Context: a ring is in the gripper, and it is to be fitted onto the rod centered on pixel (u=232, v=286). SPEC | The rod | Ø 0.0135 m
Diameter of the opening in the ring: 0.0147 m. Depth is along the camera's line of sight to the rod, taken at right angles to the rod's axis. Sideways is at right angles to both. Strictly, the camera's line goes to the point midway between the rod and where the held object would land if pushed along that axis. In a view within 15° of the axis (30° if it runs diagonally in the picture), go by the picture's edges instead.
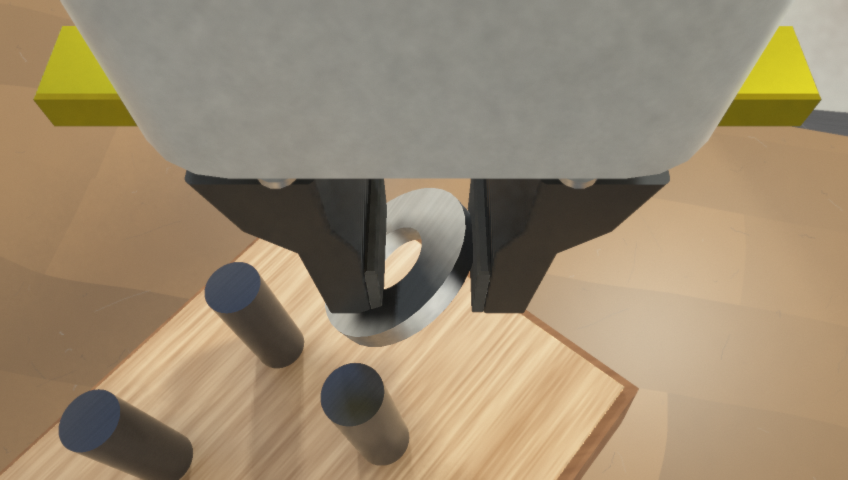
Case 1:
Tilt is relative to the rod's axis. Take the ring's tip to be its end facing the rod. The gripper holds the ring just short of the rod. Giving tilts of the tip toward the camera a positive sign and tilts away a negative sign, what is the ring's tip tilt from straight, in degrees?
+25°
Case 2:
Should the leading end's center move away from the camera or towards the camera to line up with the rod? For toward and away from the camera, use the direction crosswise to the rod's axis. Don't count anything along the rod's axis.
Away
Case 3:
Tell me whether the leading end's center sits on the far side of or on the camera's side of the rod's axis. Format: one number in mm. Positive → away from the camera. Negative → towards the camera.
-28.5
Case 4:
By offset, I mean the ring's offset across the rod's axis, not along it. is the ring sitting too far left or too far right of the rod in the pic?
too far right
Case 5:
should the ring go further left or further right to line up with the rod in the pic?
further left
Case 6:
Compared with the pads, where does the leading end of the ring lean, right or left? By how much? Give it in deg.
Right, 36°
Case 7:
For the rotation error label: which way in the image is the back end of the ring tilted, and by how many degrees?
Left, 19°
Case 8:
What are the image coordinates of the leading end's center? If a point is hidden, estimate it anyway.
[404, 270]
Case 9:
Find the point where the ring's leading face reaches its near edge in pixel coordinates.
[431, 323]
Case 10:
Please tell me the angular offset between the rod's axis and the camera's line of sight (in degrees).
36°
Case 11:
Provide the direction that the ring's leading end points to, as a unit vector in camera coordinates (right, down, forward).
[0.58, 0.56, 0.59]
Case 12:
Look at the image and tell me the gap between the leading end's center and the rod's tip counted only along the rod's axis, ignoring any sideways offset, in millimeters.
16.2 mm
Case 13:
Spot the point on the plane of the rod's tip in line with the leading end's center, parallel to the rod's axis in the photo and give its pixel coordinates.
[415, 305]
